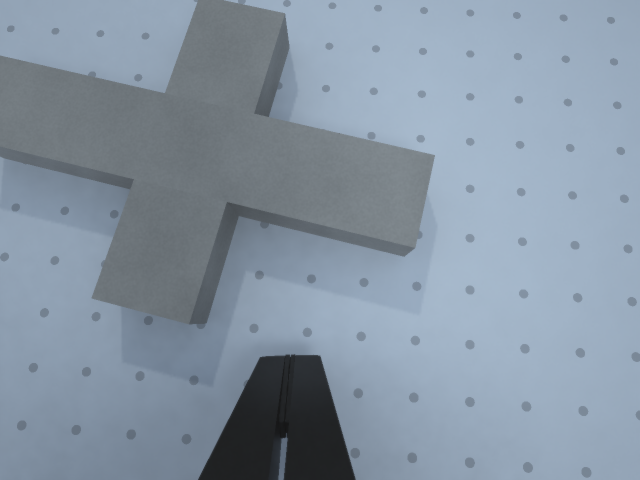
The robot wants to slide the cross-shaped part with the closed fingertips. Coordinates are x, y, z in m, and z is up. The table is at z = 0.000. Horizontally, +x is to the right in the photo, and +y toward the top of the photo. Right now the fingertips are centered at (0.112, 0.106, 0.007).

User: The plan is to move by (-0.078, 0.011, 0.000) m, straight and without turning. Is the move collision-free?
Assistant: Yes

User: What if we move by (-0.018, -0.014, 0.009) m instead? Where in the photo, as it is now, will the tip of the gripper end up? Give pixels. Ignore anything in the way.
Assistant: (216, 422)
